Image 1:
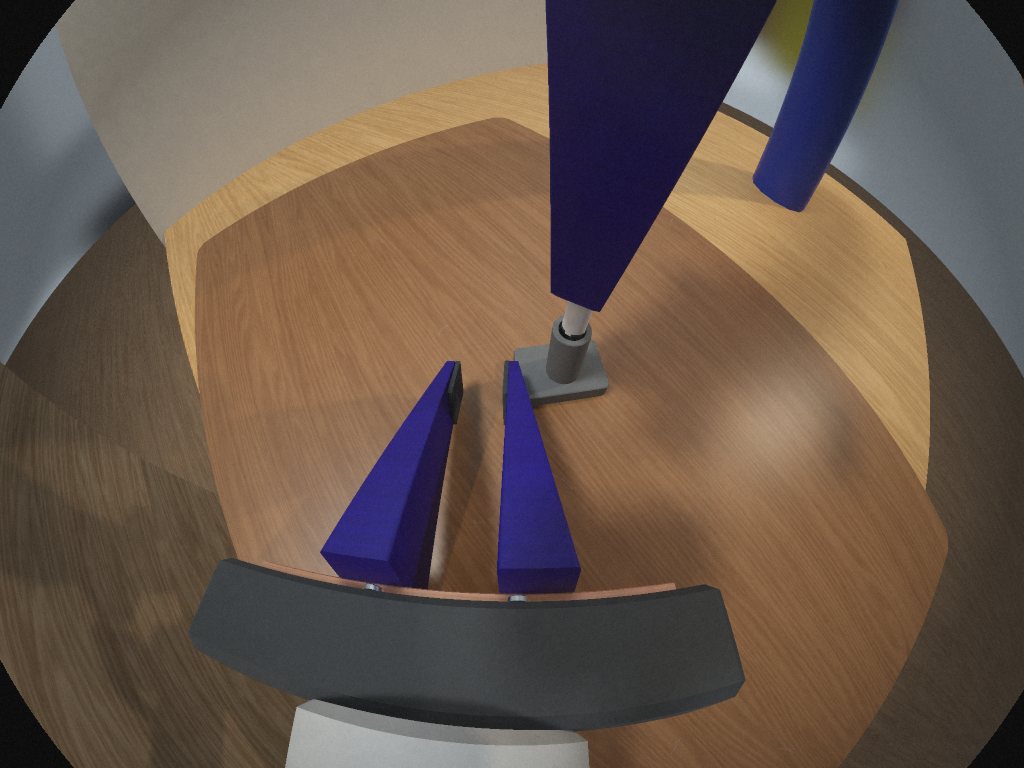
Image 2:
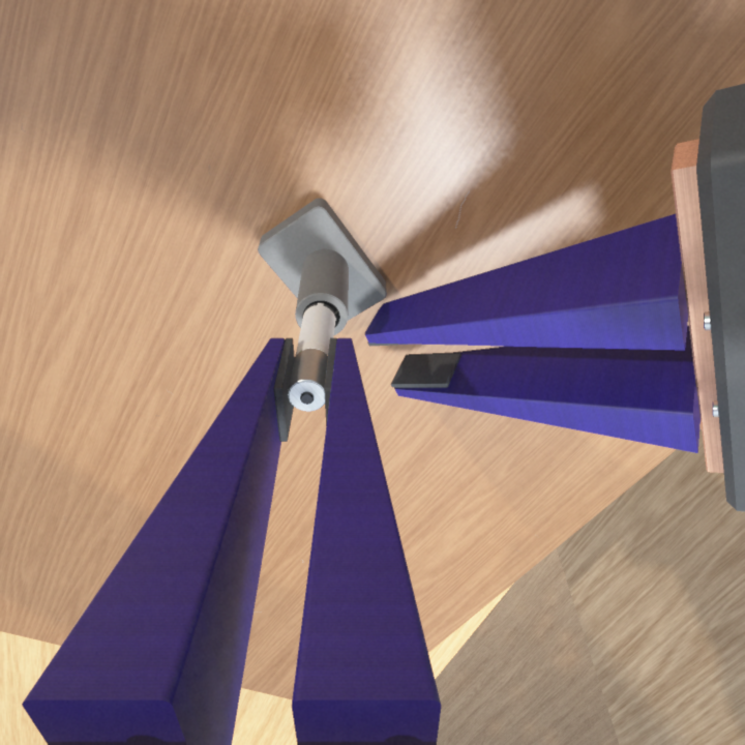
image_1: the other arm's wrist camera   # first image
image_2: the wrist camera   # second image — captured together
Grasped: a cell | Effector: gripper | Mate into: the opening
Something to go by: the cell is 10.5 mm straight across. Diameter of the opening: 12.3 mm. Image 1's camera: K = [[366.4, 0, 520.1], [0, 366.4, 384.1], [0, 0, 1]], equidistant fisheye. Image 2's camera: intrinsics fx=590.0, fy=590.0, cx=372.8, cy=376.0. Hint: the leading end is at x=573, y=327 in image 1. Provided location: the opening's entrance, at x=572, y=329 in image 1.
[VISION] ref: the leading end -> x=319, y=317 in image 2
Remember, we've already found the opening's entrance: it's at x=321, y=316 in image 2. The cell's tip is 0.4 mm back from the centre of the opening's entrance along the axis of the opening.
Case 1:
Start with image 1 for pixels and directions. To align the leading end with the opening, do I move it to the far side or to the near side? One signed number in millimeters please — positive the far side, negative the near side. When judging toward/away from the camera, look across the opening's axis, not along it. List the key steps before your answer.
Image 1: leading end at x=573, y=327, opening at x=572, y=329
Image 2: leading end at x=319, y=317, opening at x=321, y=316
Let g be the gap along the axis, d the offset away from image 1's camera, and s the offset to the right in image 1
s ≈ 0.2 mm
In image 1 it looks 0.7 mm out along the axis: 0.63 g + 0.78 d = 0.7
In image 2 it looks -0.6 mm across the axis (right is positive): -0.96 d - 0.28 s = -0.6
Solving: g = 0.4 mm, d = 0.6 mm
Answer: -0.6
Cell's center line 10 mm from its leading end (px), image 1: x=578, y=312
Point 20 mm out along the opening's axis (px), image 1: x=579, y=297
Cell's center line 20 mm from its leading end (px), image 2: x=314, y=349
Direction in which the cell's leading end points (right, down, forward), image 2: [0.00, -0.56, 0.83]
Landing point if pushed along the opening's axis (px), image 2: x=319, y=316
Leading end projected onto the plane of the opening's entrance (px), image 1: x=573, y=328
